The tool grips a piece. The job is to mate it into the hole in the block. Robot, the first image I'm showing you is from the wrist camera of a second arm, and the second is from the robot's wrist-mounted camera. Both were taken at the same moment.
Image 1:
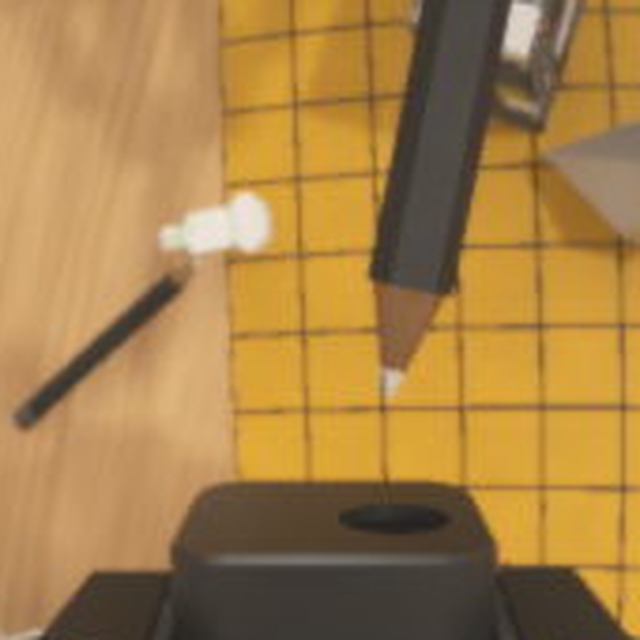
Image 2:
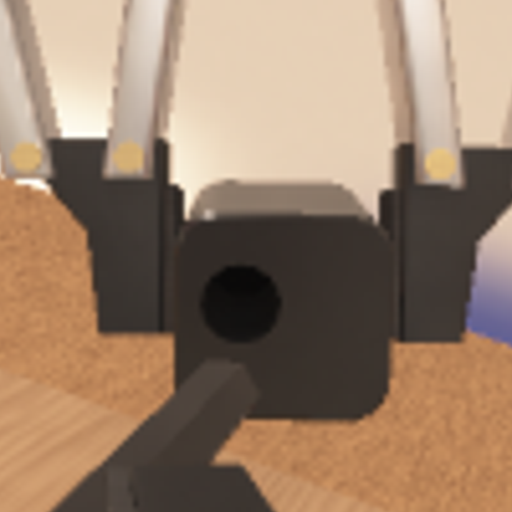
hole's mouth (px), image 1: [394, 518]
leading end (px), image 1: [387, 396]
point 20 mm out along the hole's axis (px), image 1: [396, 318]
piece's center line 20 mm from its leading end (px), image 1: [425, 209]
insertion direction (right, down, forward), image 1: [0.00, 0.95, 0.32]
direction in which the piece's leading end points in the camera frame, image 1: [-0.19, 0.94, 0.30]
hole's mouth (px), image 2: [240, 304]
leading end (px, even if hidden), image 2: [242, 372]
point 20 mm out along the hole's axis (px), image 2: [239, 331]
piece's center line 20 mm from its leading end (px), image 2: [209, 408]
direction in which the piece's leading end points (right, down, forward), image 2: [0.33, -0.28, 0.90]
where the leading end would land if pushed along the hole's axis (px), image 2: [242, 355]
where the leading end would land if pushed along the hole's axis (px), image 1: [386, 499]

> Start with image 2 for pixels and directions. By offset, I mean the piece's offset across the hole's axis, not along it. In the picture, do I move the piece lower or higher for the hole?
Move it higher in the picture.

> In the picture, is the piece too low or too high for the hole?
It's too low in the picture.

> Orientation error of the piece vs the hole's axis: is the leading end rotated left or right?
right

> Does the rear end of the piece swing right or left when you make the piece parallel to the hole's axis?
right

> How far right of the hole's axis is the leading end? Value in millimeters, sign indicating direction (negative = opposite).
0.5

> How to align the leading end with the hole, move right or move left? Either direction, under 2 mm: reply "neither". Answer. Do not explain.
neither

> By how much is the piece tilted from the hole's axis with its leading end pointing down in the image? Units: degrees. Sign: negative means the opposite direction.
-1
